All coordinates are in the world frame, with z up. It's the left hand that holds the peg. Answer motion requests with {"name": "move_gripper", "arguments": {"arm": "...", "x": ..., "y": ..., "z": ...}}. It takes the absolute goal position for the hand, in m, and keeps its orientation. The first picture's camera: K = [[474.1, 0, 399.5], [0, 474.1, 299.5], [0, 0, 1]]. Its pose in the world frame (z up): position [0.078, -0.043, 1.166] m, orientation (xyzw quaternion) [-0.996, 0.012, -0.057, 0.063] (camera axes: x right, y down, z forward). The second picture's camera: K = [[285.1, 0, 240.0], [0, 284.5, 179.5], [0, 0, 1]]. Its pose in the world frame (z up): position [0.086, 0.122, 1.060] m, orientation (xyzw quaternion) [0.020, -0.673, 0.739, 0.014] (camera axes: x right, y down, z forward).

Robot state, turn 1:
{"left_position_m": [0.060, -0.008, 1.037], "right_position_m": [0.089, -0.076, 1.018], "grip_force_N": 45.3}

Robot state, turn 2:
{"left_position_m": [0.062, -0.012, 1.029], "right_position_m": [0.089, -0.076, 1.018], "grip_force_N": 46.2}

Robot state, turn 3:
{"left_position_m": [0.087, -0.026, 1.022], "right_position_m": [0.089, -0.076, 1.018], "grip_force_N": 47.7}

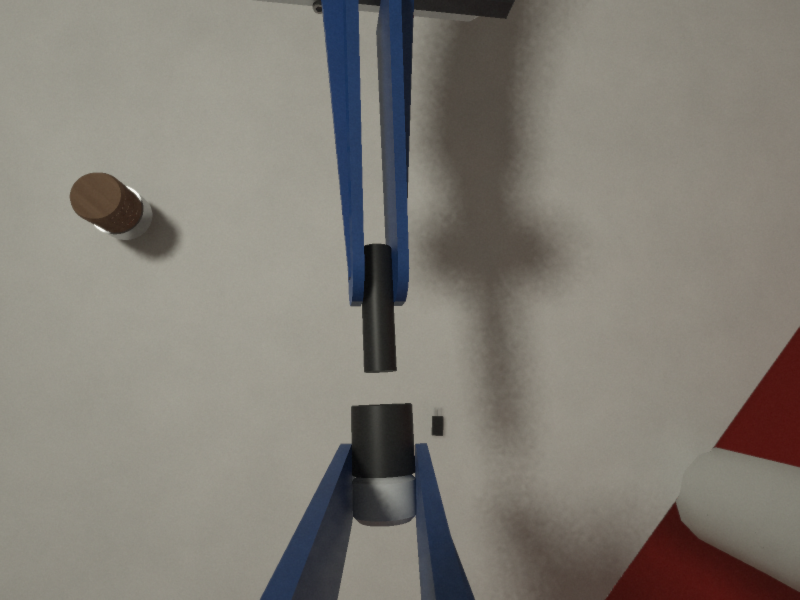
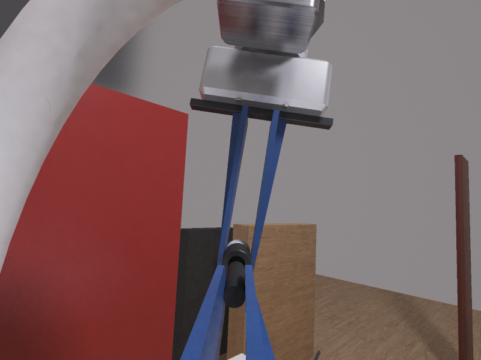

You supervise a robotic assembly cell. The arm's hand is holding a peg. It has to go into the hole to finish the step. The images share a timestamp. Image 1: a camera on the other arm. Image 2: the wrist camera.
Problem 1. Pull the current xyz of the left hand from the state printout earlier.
[0.087, -0.026, 1.022]
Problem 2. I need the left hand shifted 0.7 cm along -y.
{"name": "move_gripper", "arguments": {"arm": "left", "x": 0.087, "y": -0.033, "z": 1.022}}
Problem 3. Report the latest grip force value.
47.7 N
